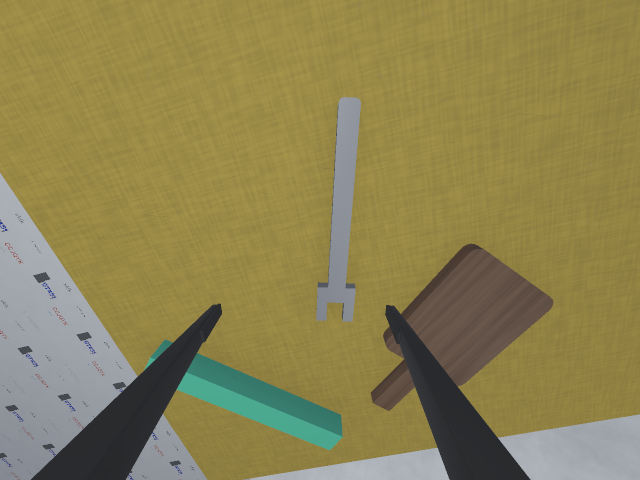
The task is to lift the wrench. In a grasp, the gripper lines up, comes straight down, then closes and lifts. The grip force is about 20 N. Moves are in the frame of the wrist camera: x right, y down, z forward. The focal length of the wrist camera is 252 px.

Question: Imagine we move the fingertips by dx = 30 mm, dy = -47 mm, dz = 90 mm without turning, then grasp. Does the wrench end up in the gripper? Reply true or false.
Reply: true

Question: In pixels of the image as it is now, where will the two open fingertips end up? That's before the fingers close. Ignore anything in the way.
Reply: [287, 235] and [391, 236]

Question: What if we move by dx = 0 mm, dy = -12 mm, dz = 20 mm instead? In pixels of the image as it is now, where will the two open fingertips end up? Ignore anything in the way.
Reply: [232, 283] and [378, 284]

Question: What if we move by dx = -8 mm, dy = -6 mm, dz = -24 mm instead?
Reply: [188, 309] and [381, 310]

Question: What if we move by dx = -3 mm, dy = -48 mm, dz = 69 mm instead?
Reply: [248, 234] and [361, 234]

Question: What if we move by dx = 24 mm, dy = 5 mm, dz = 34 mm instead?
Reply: [271, 303] and [405, 304]

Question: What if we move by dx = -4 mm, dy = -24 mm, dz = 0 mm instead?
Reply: [215, 270] and [379, 271]

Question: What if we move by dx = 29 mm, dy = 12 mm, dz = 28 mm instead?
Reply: [276, 314] and [415, 315]

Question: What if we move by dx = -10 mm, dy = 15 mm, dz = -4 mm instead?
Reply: [202, 334] and [370, 335]

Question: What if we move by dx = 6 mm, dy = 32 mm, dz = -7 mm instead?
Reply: [227, 366] and [399, 367]
